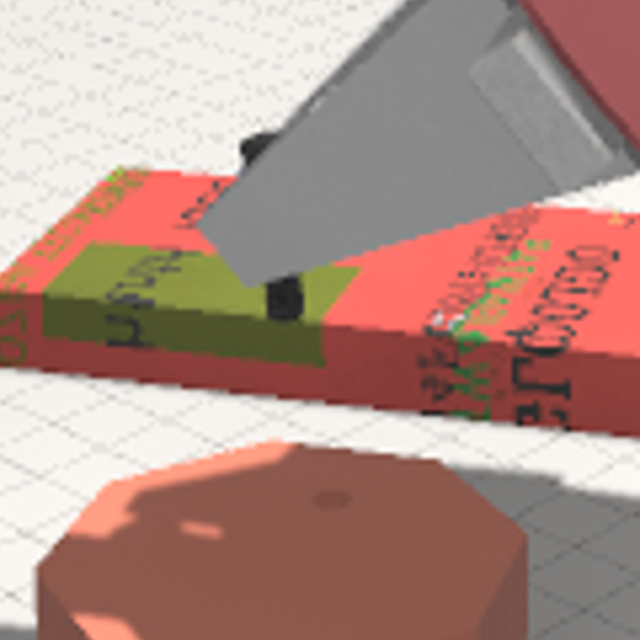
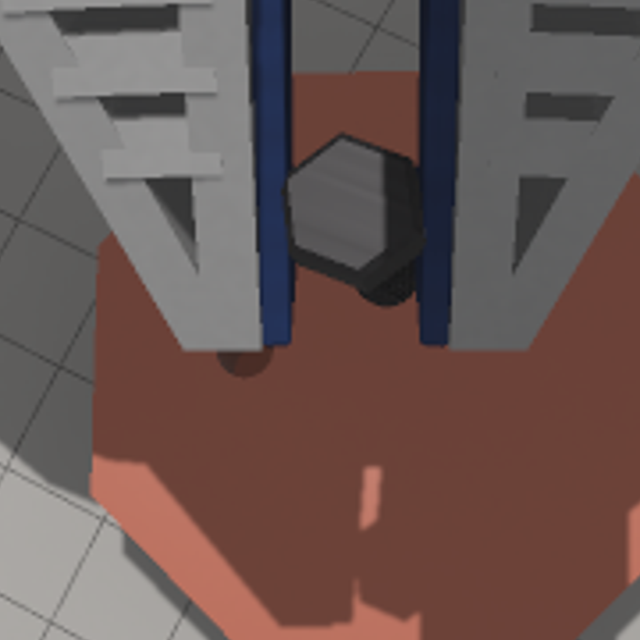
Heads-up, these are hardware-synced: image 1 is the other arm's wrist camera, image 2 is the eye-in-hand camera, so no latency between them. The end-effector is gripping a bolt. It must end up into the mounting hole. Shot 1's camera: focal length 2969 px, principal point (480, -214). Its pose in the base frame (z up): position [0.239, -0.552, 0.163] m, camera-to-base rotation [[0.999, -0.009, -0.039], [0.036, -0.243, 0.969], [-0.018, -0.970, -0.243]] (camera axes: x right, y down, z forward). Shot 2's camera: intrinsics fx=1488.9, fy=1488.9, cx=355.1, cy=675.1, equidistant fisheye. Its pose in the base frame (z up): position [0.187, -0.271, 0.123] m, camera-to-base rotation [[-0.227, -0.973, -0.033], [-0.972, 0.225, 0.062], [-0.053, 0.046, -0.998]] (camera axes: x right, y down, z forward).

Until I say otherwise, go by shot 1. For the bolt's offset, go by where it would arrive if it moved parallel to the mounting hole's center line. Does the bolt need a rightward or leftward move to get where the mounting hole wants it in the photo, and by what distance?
Rightward, 4.1 mm
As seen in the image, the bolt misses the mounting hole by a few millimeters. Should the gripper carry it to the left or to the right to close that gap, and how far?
To the right, 4.1 mm
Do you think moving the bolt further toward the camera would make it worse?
Yes
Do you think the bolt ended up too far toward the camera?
Yes
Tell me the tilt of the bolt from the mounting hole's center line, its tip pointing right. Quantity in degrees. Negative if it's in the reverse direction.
1
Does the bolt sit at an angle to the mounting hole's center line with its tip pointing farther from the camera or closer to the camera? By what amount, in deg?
closer, 4°
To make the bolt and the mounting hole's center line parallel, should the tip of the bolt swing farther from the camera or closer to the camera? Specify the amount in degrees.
farther, 4°
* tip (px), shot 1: (285, 315)
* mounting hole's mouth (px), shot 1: (331, 499)
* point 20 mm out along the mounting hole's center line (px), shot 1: (325, 327)
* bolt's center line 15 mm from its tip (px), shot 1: (277, 174)
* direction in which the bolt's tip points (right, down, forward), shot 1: [0.04, 0.98, 0.18]
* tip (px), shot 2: (387, 275)
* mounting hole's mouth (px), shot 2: (244, 349)
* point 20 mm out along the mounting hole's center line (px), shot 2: (204, 296)
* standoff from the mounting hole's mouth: 26.4 mm
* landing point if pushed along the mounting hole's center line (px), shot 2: (398, 351)
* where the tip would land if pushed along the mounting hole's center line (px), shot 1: (294, 551)
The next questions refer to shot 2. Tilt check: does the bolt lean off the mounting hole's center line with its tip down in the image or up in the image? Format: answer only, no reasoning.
up
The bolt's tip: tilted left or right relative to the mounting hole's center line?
right
